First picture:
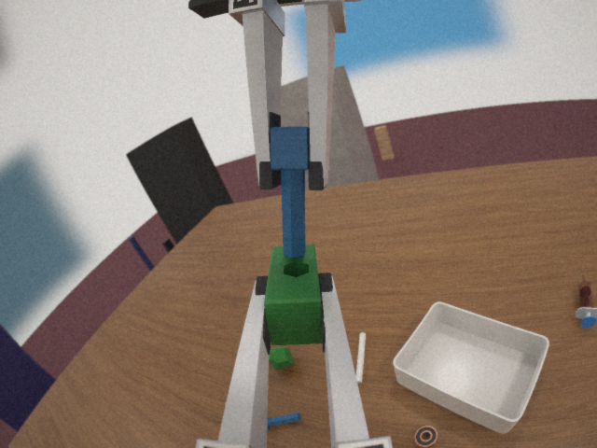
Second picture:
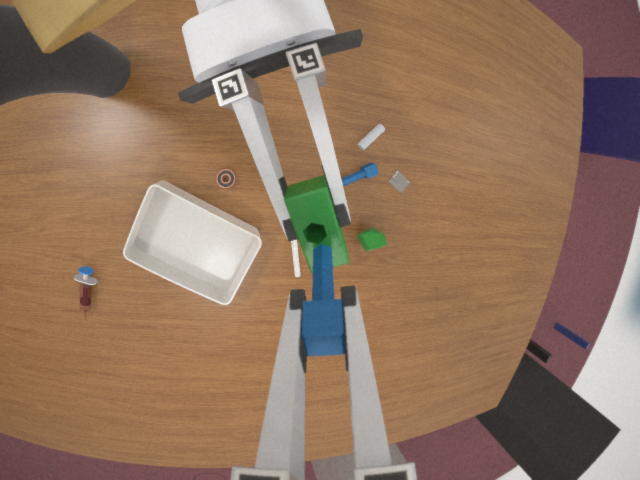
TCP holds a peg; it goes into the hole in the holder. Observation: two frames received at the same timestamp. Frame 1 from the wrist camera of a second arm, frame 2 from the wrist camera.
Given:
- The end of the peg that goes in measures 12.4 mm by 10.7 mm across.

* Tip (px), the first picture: (294,254)
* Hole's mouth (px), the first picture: (296,269)
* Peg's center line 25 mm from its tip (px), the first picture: (293,208)
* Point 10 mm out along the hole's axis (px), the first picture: (294,251)
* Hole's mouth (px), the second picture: (315,233)
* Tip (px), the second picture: (322,252)
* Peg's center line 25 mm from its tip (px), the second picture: (323,281)
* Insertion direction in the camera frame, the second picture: [-0.01, -0.45, 0.89]
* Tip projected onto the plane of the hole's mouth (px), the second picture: (322,251)
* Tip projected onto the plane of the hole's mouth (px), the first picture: (294,256)
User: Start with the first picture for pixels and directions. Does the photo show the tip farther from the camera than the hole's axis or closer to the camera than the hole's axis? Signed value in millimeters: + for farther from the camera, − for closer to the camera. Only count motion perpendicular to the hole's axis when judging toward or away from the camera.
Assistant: 12.3
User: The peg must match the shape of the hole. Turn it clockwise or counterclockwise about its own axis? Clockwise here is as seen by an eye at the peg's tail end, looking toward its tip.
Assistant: Counterclockwise
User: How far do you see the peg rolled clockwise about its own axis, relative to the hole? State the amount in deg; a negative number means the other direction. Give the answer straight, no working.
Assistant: 12
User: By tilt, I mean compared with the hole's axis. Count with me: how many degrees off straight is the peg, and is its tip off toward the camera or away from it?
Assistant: 9 degrees, toward the camera.
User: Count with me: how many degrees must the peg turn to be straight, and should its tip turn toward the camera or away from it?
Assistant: 9 degrees, away from the camera.
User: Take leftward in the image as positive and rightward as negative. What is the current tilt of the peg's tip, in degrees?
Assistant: 3°
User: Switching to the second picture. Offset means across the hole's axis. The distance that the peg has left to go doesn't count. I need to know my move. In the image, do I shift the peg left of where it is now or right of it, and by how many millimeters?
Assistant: Left of it, 4.3 mm
